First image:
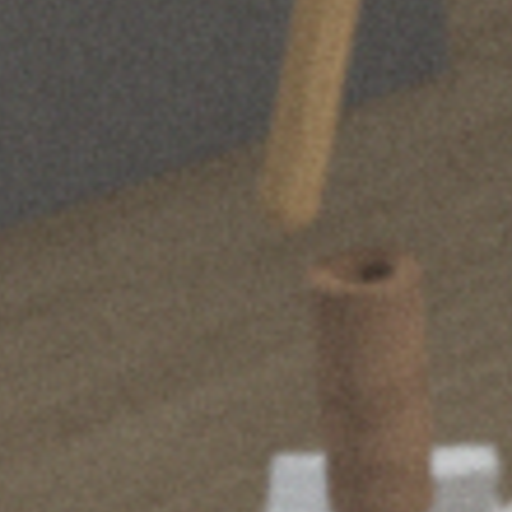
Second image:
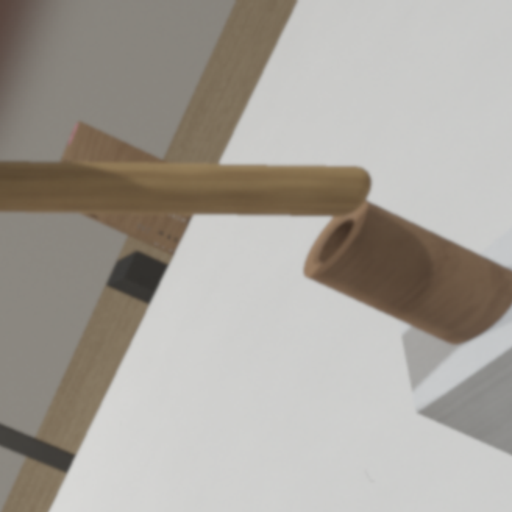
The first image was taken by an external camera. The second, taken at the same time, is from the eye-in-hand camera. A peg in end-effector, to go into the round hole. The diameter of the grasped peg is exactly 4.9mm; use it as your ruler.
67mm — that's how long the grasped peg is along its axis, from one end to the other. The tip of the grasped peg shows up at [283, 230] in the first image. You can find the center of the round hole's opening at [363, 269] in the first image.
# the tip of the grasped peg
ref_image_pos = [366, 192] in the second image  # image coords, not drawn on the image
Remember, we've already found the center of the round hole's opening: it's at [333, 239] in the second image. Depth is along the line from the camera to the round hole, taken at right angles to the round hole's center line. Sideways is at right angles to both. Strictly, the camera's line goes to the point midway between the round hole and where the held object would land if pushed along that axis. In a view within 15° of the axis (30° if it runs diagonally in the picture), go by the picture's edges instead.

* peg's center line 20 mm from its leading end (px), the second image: [186, 189]

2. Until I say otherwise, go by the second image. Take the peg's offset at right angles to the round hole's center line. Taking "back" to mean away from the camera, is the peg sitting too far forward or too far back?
too far forward

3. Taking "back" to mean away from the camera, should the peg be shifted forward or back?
back
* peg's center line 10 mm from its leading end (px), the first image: [306, 111]

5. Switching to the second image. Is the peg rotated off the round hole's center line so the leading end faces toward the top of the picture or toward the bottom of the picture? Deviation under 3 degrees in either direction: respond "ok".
up

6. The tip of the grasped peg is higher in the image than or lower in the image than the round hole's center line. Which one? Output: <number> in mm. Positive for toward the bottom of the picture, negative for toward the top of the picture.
-5

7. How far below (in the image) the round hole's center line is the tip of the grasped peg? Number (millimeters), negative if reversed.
-5
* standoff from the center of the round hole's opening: 3 mm
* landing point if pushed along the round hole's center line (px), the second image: [385, 201]
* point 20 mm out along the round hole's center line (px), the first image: [346, 35]
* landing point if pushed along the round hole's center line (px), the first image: [286, 258]
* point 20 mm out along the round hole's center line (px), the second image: [190, 172]

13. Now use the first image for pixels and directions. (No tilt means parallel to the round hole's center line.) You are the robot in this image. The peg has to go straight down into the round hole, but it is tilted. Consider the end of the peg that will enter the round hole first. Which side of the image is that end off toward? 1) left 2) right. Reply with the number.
1

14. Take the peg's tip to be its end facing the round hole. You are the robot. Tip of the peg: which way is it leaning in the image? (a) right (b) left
b
